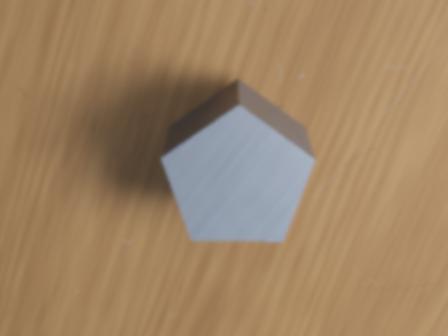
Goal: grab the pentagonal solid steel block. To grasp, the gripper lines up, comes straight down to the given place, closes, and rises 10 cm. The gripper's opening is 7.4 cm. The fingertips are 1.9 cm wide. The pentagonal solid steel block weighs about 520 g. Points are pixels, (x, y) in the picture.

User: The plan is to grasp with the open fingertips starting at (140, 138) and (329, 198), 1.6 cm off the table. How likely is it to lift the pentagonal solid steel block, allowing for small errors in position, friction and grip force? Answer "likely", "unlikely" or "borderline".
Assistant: likely
